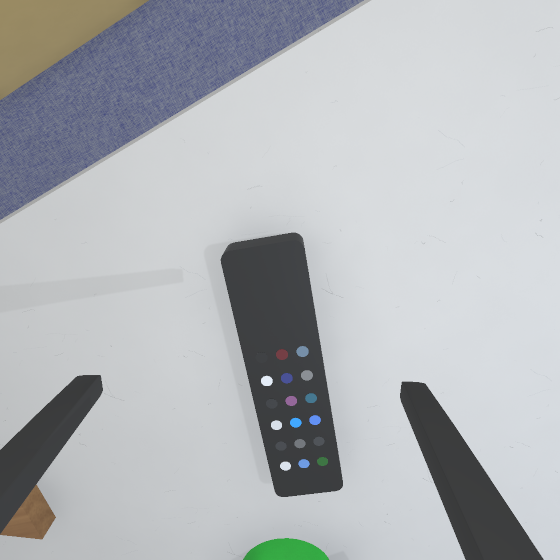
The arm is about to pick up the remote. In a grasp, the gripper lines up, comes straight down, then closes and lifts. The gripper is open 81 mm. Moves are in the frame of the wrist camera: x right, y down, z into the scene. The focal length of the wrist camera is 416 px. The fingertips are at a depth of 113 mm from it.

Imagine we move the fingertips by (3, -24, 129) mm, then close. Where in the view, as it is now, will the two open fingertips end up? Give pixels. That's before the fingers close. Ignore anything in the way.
(202, 287) and (341, 289)

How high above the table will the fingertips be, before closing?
4 mm

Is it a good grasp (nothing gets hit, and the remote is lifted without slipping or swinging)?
Yes

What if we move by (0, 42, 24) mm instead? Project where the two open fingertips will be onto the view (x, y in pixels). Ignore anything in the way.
(133, 492) and (379, 498)

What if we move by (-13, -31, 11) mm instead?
(74, 271) and (347, 275)
